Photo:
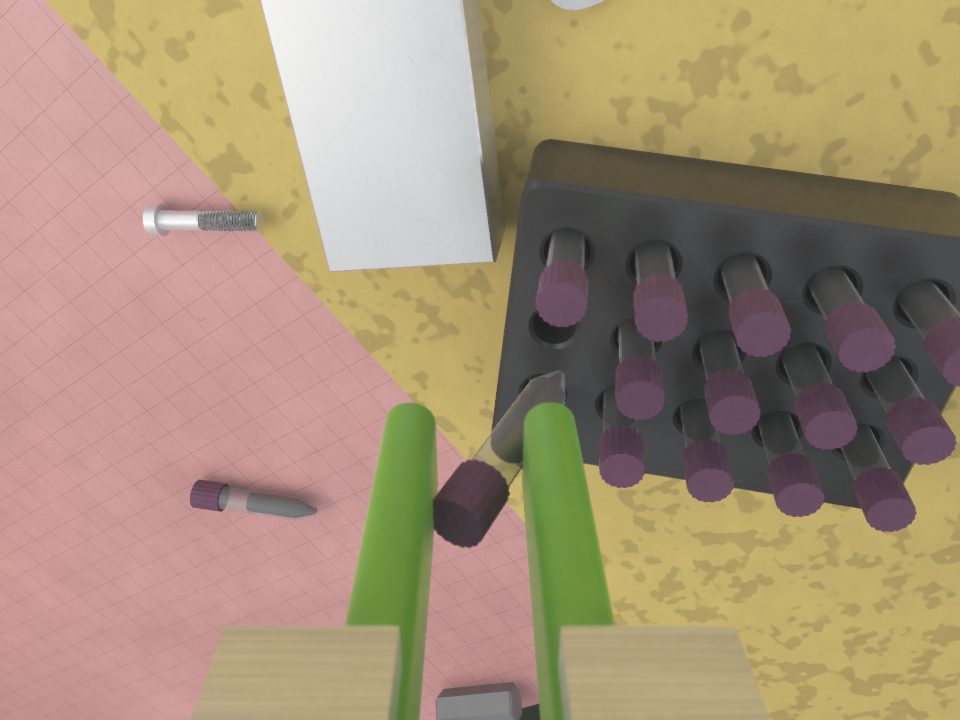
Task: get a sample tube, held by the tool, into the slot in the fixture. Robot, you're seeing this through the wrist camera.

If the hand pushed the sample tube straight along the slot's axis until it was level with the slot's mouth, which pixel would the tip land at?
(565, 308)
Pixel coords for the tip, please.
(559, 374)
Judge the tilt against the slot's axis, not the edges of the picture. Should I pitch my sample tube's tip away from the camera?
Yes.
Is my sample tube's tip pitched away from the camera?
No.
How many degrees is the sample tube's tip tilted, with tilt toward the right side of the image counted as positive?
19°
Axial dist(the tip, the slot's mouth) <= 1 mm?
no
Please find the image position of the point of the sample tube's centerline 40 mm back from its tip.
(473, 496)
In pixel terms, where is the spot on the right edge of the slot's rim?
(576, 329)
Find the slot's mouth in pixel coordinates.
(554, 327)
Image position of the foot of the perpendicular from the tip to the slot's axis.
(546, 394)
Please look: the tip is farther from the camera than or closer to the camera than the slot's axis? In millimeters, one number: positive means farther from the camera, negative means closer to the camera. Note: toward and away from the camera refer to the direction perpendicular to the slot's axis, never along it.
-5
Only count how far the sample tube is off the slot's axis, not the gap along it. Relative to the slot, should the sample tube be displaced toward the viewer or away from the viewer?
Away from the viewer
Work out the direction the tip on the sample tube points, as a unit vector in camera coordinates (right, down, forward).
[0.45, -0.51, 0.73]
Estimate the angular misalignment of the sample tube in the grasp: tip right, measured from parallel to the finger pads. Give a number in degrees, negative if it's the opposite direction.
27
